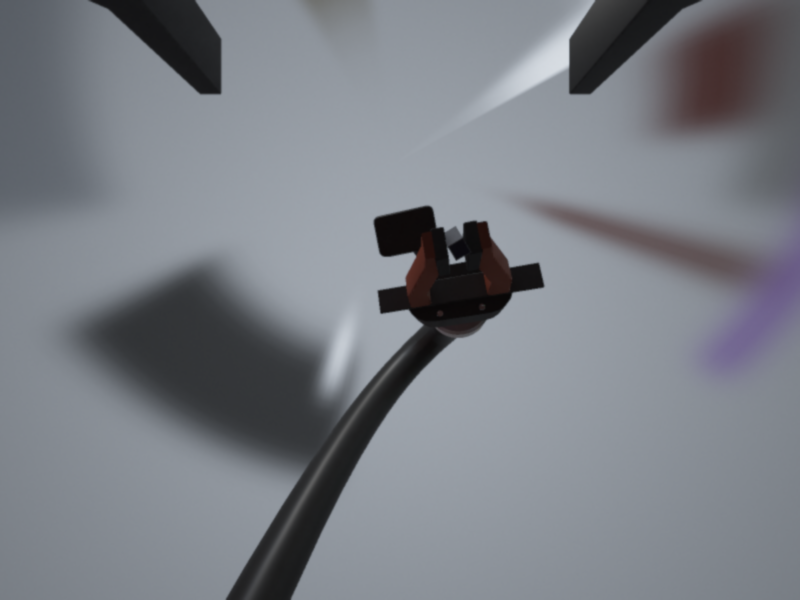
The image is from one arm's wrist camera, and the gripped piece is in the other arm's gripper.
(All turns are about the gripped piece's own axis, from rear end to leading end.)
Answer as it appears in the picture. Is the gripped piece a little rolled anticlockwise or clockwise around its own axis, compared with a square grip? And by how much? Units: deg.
21° anticlockwise
